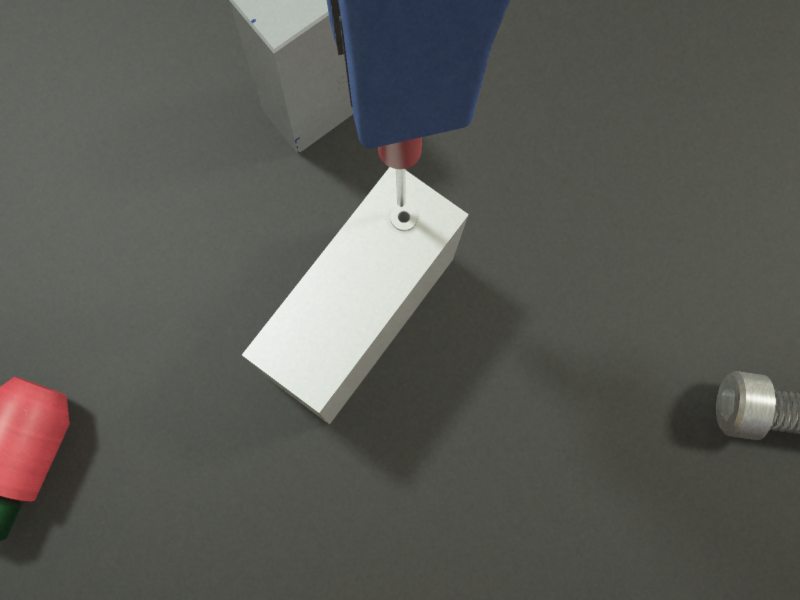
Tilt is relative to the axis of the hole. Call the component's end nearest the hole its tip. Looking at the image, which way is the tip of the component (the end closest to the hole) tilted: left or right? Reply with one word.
right

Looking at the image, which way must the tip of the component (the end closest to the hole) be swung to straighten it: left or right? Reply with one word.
left

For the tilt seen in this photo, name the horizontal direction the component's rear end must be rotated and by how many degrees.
Right, 2.2°

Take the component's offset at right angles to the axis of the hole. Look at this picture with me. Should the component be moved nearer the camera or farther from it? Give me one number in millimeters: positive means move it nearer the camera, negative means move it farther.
+1.7 mm

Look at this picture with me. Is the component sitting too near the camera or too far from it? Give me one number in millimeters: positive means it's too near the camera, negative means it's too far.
-1.7 mm

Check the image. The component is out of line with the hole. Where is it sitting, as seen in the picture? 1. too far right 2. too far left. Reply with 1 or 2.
2
